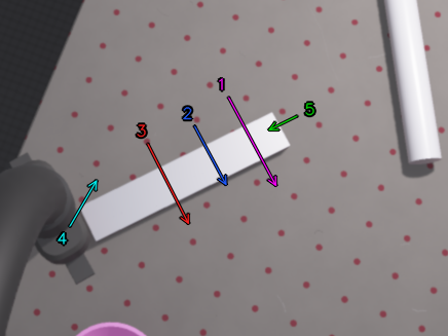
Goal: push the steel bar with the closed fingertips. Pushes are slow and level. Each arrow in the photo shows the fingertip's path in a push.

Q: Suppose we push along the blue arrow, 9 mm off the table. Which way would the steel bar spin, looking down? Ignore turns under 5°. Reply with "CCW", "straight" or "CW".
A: CW
